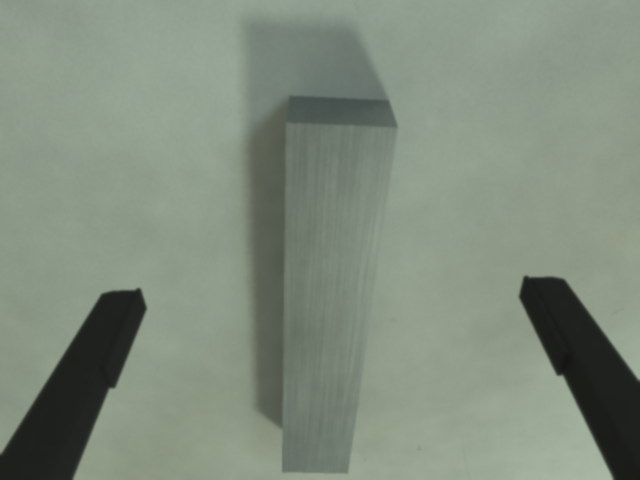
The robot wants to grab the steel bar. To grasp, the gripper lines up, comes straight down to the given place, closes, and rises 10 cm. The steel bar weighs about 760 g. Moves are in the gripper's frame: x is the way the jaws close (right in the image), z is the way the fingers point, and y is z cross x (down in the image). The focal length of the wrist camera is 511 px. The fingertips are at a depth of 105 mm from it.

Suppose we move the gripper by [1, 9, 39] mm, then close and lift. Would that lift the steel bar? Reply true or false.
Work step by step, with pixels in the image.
Open fingertips: [194, 228] and [471, 219]
Their height above the table: 28 mm
Way in: clear.
Between the pads: nothing. They close 7 mm short of it.
Answer: false

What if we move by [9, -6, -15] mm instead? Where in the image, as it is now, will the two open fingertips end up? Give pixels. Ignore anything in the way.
[164, 329] and [607, 315]

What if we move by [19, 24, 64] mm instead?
[270, 223] and [501, 215]

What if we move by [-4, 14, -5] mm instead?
[137, 364] and [498, 353]

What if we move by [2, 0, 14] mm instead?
[168, 256] and [507, 244]
